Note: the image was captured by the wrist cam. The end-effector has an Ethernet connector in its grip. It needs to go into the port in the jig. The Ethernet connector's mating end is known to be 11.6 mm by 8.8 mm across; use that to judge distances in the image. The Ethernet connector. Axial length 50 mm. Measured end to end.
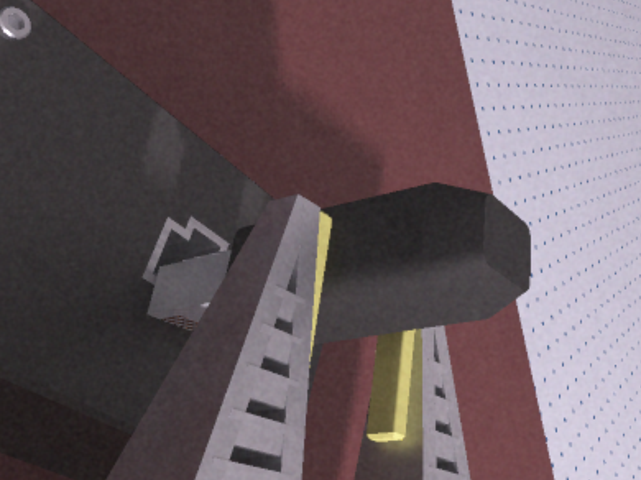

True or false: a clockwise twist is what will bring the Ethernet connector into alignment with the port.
True
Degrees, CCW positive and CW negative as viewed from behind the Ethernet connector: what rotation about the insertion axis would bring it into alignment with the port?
-8°
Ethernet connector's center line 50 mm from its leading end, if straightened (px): (507, 243)
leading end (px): (186, 304)
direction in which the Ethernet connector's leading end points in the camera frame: [-0.88, 0.21, 0.41]
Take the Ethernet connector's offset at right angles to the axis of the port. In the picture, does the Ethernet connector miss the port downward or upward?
It misses downward in the picture.
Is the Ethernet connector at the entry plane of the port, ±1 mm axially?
yes
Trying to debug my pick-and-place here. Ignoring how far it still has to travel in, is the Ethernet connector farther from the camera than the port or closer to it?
Closer
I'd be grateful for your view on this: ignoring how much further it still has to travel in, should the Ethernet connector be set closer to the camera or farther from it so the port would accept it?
farther
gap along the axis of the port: 0.2 mm
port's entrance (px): (194, 272)
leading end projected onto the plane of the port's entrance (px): (185, 304)
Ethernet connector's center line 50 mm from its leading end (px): (507, 243)
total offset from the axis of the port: 4.8 mm
